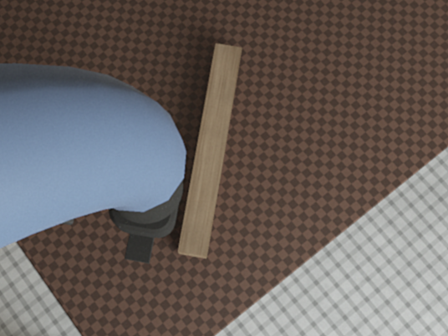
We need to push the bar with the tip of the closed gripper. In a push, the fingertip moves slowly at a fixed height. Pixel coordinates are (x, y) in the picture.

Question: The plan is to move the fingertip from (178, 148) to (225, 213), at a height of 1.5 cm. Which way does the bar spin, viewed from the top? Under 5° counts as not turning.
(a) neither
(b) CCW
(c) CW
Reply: b
